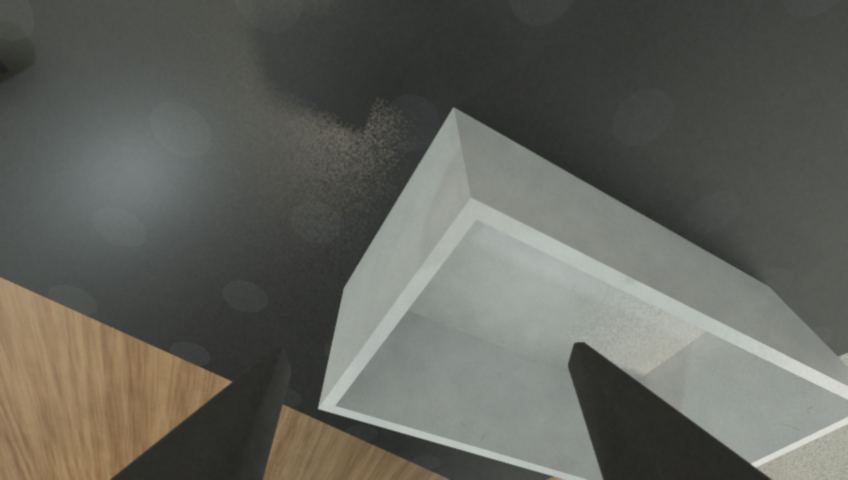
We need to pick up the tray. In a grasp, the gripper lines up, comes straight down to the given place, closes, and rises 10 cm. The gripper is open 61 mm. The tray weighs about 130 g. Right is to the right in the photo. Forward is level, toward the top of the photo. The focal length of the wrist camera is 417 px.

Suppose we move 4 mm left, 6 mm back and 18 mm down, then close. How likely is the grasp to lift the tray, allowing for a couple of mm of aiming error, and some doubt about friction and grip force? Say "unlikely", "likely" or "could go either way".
could go either way

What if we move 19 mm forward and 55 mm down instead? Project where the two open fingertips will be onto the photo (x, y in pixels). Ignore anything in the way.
(322, 165) and (530, 161)

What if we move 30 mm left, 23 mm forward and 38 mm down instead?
(191, 178) and (429, 173)

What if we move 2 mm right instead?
(295, 359) and (577, 353)

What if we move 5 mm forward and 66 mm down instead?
(335, 187) and (516, 183)

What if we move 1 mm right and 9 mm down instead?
(304, 325) and (565, 320)

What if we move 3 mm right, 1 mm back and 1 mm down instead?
(305, 359) and (583, 354)

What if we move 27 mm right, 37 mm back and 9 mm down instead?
(414, 413) and (627, 409)
